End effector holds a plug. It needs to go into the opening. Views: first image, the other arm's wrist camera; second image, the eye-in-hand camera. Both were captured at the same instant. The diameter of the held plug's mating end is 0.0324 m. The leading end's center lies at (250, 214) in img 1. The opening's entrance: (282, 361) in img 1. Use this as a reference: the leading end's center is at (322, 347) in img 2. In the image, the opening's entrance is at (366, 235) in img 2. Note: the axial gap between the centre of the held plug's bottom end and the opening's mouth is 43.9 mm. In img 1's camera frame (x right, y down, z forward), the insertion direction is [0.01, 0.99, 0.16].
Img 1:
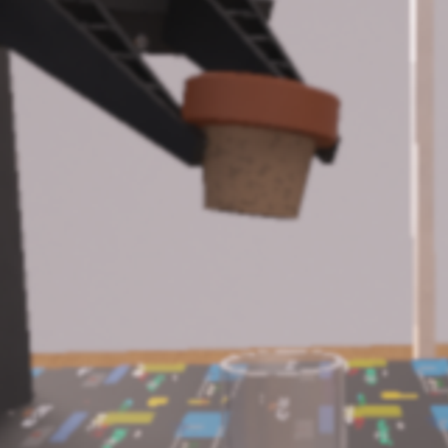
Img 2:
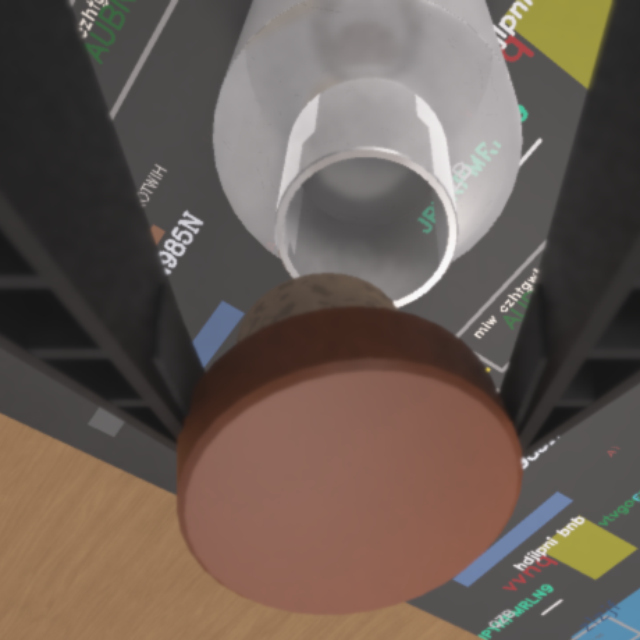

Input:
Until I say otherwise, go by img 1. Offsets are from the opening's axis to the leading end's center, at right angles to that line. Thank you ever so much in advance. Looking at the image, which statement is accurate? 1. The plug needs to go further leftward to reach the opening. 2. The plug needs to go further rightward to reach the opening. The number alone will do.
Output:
2
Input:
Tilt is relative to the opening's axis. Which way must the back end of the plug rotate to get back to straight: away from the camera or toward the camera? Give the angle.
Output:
Toward the camera, 6°
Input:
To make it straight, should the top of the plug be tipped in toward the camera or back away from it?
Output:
It should be tipped 6 degrees in toward the camera.
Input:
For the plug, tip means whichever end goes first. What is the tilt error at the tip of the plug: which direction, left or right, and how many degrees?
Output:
Left, 8°
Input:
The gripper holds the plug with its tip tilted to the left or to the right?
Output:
The tip is tilted to the left.
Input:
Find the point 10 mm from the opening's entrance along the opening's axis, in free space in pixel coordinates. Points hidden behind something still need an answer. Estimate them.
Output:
(281, 328)
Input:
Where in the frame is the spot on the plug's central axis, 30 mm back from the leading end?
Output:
(261, 111)
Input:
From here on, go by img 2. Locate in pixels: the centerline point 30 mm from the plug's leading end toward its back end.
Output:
(348, 473)
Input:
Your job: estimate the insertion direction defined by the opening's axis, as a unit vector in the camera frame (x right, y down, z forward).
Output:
[0.00, -0.64, 0.77]
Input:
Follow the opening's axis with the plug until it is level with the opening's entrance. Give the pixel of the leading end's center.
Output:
(332, 218)
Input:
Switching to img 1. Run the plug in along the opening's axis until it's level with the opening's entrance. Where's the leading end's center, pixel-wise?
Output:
(255, 362)
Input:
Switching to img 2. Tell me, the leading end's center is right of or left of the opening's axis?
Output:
Left
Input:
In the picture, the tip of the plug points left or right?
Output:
left
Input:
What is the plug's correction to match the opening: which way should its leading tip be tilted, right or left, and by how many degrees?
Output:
Right, 9 degrees
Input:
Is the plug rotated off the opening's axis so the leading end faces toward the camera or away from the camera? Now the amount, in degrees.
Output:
Away, 1°
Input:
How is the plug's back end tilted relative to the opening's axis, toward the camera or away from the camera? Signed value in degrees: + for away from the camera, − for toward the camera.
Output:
-1
